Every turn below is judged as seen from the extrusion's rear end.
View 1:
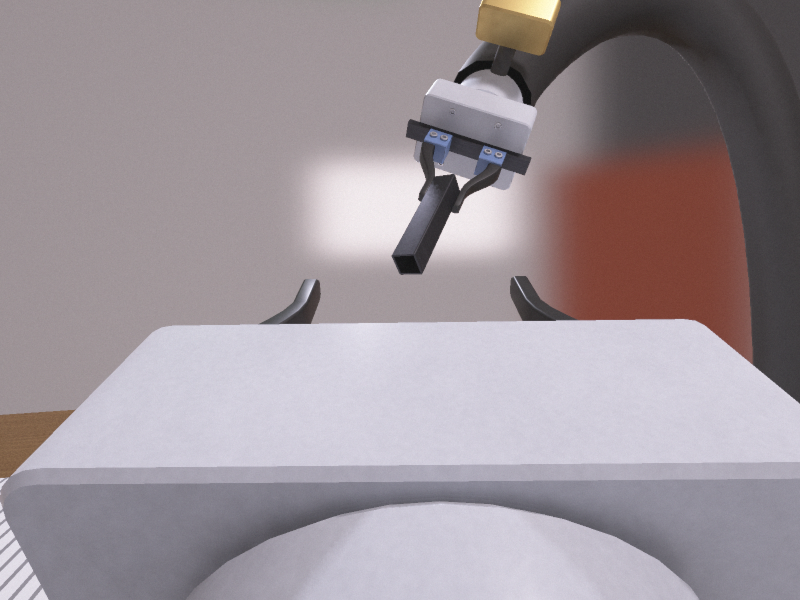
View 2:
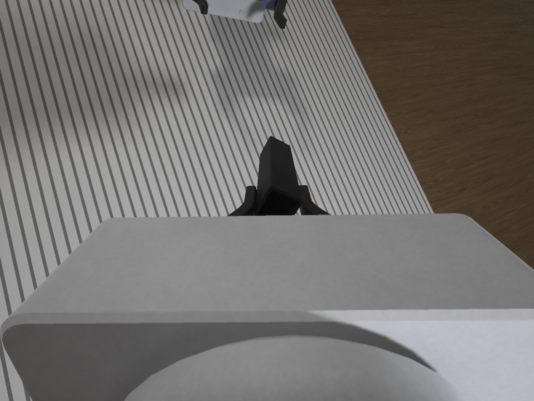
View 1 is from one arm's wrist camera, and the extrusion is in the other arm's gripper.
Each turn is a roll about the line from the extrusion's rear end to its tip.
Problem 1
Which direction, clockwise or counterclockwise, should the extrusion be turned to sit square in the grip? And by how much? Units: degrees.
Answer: 28.6 degrees counterclockwise

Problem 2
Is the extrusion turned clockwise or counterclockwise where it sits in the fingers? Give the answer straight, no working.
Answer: Clockwise
